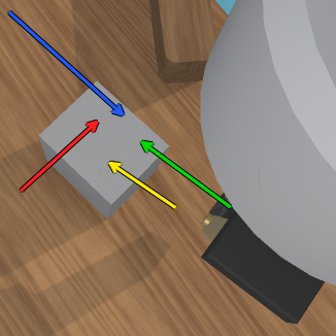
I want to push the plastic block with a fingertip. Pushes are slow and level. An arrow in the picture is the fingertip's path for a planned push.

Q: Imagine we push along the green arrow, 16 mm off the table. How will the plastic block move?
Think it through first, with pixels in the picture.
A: The push goes from [229, 206] to [142, 142].
In the picture, it goes mostly left.
The center of mass is at [102, 154].
The push's line passes above the center of mass.
Pushing left, above the center of mass, turns it counterclockwise.
Answer: It slides, and turns counterclockwise by about 15° (seen from above).
